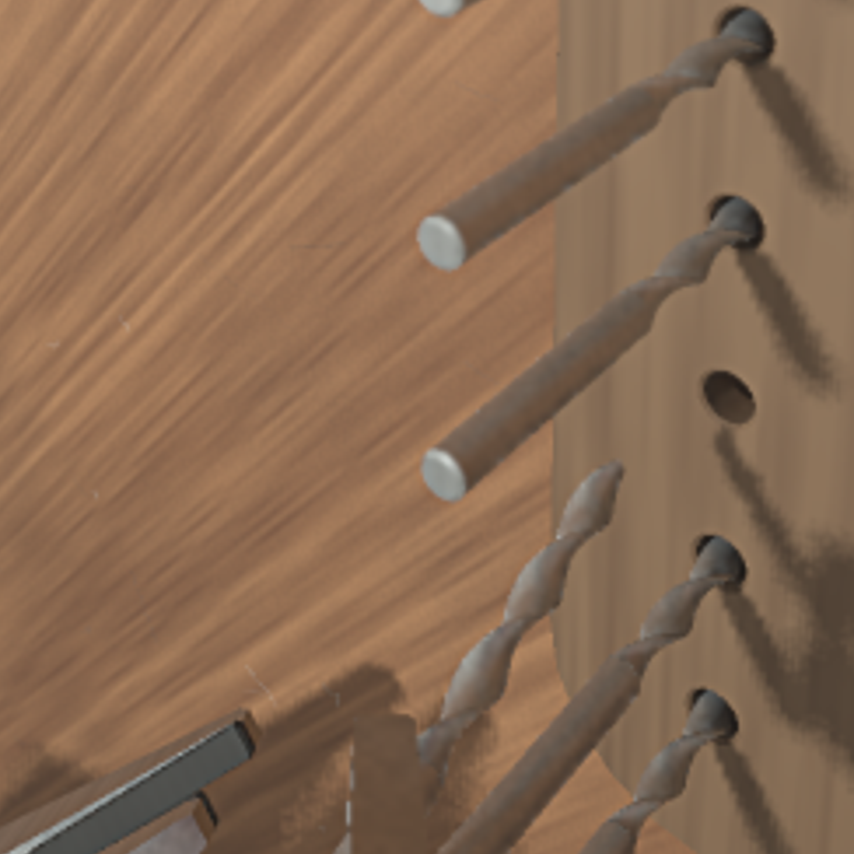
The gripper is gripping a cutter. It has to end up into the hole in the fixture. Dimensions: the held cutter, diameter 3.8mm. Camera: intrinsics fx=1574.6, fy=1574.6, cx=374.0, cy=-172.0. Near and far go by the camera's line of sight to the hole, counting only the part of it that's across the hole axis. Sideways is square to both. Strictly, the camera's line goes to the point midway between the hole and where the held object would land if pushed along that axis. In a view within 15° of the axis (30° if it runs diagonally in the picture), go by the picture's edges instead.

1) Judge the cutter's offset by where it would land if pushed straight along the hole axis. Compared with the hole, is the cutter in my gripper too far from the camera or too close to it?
It's too far from the camera.

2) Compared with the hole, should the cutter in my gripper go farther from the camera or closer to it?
It should go closer to the camera.

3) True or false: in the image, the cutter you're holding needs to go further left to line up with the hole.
False

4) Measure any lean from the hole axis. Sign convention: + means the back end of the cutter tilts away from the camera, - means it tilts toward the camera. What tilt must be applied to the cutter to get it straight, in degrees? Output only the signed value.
-2

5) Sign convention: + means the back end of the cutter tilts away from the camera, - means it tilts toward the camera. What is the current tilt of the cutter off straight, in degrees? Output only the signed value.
+2

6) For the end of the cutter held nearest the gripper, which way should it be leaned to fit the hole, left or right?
left

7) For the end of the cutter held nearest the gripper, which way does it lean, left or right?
right
